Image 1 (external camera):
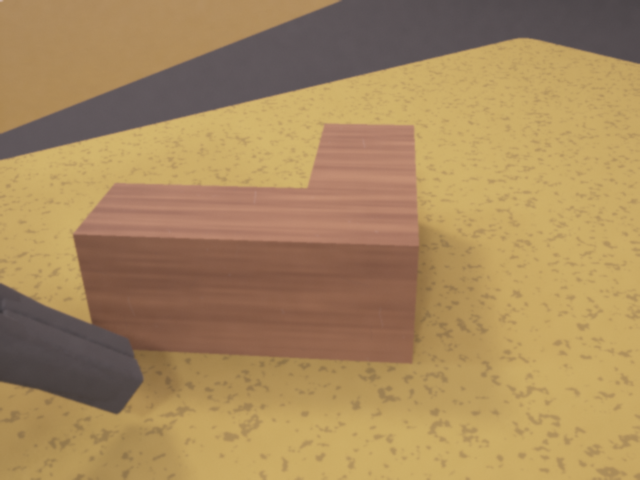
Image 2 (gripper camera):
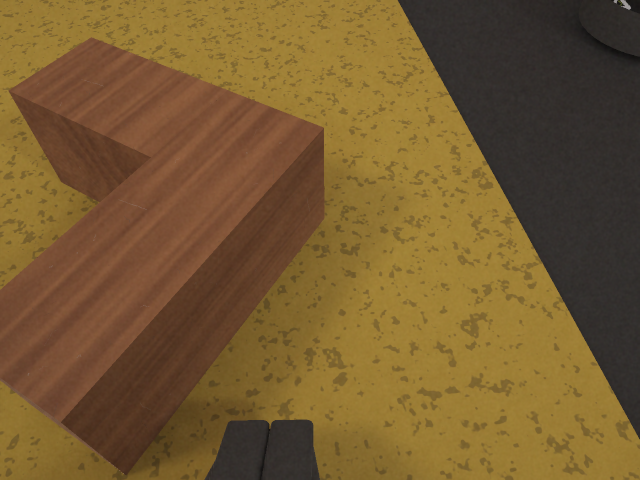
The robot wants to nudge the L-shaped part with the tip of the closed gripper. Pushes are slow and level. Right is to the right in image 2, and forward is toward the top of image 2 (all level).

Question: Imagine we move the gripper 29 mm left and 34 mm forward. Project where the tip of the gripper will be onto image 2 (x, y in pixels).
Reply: [154, 288]

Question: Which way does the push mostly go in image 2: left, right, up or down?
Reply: up

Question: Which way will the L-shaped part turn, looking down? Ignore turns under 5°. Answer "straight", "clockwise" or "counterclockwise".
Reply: clockwise

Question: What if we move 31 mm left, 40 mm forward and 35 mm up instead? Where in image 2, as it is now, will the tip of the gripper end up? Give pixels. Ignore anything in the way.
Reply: [98, 160]

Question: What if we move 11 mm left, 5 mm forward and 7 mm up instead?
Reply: [208, 406]

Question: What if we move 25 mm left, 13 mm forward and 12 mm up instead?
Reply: [133, 353]

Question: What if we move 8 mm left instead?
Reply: [227, 443]
